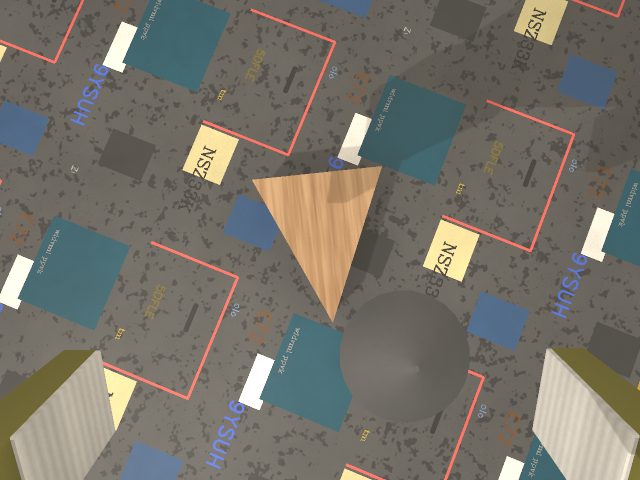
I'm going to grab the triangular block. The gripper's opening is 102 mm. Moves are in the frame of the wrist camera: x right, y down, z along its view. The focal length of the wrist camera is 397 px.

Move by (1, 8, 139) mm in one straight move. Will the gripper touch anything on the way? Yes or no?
Yes
